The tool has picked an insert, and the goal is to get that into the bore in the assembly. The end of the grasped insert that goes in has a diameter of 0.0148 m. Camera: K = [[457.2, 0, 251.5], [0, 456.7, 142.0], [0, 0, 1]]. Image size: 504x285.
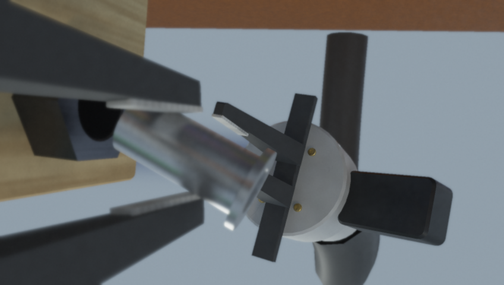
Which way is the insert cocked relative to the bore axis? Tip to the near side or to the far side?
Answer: Near side

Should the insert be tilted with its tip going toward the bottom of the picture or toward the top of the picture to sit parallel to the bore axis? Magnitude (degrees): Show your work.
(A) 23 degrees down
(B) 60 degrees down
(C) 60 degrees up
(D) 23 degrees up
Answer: Tip at (133, 122)
30 mm back along its center line: (242, 184)
If it were straight, that would be at (252, 133)
The difference has a component of 52.7 px toward the bottom of the picture
At about 4.5 px/mm, that's 52.7 / 4.5 = 11.7 mm
Its tail end leans asin(11.7 / 30) = 23° that way, so its tip points toward the top of the picture
So: A
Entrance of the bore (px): (102, 105)
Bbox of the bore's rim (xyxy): [79, 70, 122, 139]
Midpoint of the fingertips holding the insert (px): (194, 152)
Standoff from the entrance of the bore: 11.3 mm
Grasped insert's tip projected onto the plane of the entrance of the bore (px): (92, 118)
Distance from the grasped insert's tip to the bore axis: 5.0 mm
